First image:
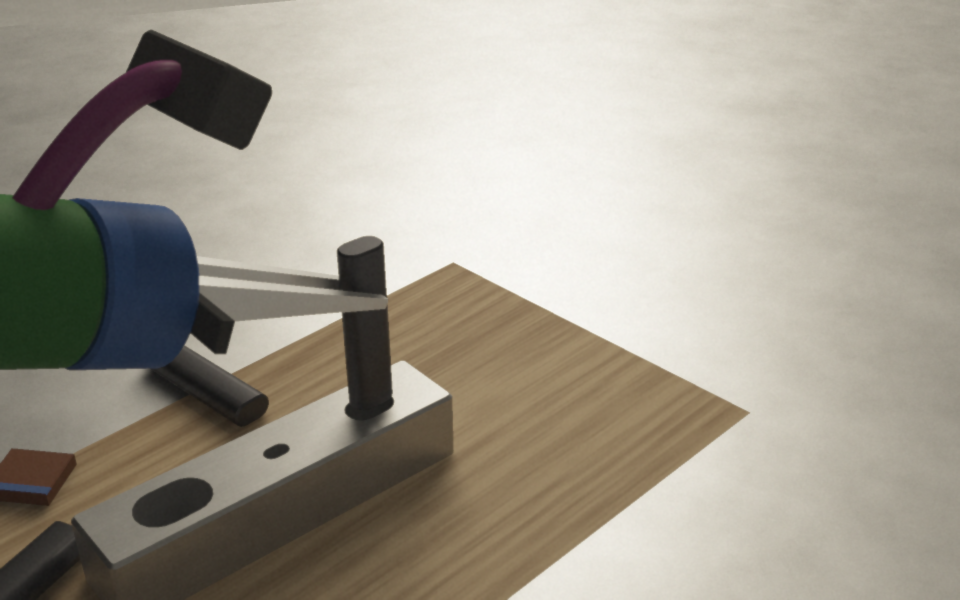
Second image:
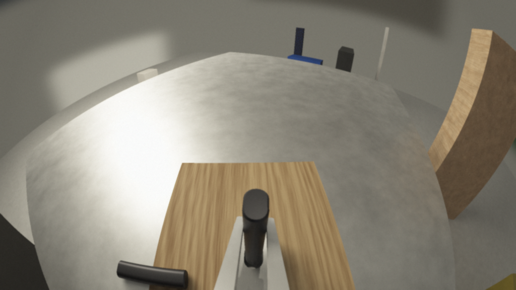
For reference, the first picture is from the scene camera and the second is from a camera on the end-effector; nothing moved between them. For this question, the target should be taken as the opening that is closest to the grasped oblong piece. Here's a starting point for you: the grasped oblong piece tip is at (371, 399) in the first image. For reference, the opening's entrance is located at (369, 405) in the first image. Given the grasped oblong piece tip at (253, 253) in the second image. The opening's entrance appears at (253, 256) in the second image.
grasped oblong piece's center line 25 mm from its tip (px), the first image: (368, 357)
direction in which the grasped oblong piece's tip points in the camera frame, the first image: [0.01, 0.85, 0.53]
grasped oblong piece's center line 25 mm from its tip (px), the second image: (254, 244)
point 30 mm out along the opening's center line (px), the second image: (254, 245)
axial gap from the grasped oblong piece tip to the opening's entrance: 0.34 cm
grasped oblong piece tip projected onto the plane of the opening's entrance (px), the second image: (253, 254)
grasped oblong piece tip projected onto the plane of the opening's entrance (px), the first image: (371, 404)
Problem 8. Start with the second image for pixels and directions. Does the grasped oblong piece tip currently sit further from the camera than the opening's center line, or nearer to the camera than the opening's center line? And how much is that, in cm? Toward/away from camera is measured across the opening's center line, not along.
0.13 cm further
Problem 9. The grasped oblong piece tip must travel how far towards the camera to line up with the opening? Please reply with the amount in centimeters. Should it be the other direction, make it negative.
0.13
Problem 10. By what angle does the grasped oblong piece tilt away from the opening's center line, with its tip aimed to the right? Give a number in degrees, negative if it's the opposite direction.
0
